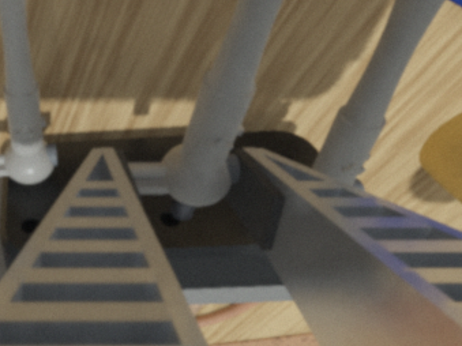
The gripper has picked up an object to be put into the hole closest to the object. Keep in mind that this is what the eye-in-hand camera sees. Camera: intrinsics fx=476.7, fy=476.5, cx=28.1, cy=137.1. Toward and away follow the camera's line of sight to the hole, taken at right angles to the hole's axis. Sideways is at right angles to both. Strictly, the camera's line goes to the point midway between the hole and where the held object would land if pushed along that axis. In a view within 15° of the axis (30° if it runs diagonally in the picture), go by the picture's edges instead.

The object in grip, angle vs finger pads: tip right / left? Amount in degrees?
1.4° right
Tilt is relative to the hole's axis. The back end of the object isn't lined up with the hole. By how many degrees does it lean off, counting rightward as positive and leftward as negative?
+5.0°
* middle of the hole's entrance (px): [170, 218]
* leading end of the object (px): [181, 211]
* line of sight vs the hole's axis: 39.7°
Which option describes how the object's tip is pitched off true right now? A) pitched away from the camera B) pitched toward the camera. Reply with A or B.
A
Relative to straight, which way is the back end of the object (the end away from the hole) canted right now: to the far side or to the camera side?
Camera side
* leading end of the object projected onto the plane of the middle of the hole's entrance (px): [176, 236]
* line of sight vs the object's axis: 37.1°
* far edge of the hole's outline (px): [171, 211]
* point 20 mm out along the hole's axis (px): [179, 168]
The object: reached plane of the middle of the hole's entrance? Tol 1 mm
no
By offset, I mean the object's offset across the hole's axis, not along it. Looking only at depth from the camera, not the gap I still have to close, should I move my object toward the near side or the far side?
Toward the far side.
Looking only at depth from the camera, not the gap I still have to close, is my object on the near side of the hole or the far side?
It's on the near side.
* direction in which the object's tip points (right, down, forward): [0.02, 0.68, 0.73]
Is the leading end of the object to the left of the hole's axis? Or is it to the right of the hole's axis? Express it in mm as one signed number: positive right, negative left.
2
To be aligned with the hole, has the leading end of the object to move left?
yes
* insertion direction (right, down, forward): [0.08, 0.74, 0.66]
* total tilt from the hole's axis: 6.4°
